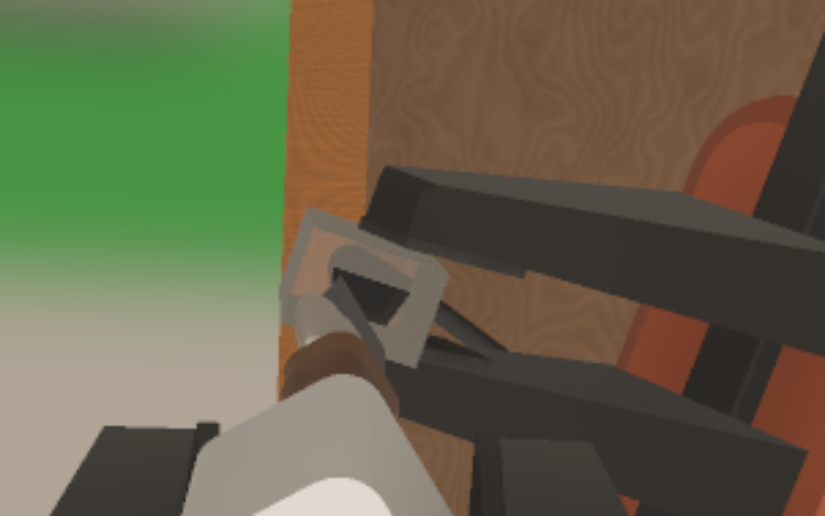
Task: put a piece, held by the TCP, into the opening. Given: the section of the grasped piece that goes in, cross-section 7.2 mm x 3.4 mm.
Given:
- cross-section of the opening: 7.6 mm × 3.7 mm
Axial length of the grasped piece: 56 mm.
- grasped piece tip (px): (344, 321)
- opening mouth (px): (365, 298)
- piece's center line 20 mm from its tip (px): (341, 403)
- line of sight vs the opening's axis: 8 deg
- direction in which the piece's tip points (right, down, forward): [0.02, -0.33, 0.94]
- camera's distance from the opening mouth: 15.4 cm
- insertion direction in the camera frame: [-0.04, -0.20, 0.98]
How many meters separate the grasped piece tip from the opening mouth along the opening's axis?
Unclear from nearly end-on: probably 0.0130 to 0.0290 m. A look from the side would settle it.
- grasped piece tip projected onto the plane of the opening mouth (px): (335, 292)
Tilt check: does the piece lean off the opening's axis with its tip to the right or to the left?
right
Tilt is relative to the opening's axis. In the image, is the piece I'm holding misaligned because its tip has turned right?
Yes
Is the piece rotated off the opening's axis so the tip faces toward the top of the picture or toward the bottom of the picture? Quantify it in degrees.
up, 8 deg
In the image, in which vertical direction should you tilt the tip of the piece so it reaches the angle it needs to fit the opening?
Down
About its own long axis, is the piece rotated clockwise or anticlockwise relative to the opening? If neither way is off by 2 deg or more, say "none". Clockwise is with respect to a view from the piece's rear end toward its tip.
clockwise
